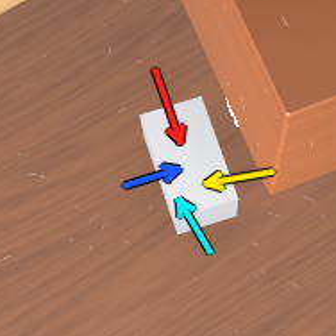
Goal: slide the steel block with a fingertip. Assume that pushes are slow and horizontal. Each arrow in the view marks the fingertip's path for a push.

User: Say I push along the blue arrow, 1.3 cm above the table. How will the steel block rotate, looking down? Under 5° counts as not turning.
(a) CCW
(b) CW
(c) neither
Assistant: c
